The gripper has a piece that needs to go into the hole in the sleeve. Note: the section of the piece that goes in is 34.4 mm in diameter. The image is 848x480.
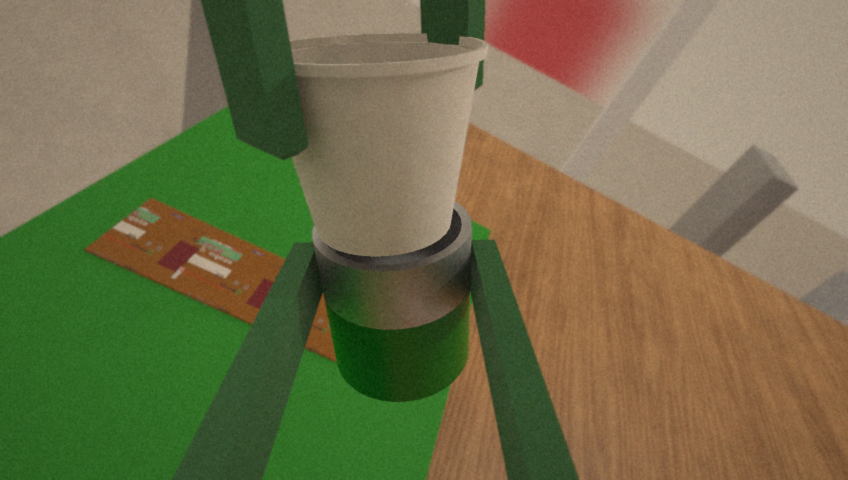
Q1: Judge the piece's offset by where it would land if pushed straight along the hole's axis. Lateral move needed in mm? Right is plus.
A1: 2 mm
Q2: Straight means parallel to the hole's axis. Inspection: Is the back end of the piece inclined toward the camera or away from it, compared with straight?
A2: The back end is inclined 3° away from the camera.
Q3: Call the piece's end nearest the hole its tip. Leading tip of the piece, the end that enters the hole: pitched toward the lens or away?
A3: Toward the lens
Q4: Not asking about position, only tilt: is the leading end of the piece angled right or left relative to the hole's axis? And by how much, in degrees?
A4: left, 1°
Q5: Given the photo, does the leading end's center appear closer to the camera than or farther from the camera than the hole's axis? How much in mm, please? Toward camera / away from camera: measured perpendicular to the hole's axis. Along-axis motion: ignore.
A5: closer, 2 mm
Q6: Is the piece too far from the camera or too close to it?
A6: Too close to the camera, by 2 mm.
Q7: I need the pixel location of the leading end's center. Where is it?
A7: x=384, y=221
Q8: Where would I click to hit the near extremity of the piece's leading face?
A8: x=386, y=255
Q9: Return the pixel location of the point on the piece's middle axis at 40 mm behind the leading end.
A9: x=372, y=57
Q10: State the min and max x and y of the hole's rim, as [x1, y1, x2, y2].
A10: [322, 192, 461, 264]
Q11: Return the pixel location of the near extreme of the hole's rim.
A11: x=396, y=264
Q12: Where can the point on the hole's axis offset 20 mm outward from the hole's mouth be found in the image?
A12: x=386, y=152
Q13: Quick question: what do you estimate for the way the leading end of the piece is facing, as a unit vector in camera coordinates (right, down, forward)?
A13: [0.02, 0.87, 0.49]
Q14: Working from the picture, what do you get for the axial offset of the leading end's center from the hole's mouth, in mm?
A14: 2 mm
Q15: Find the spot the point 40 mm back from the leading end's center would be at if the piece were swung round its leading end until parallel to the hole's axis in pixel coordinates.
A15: x=368, y=59
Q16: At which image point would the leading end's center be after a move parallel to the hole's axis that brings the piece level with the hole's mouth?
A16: x=384, y=228
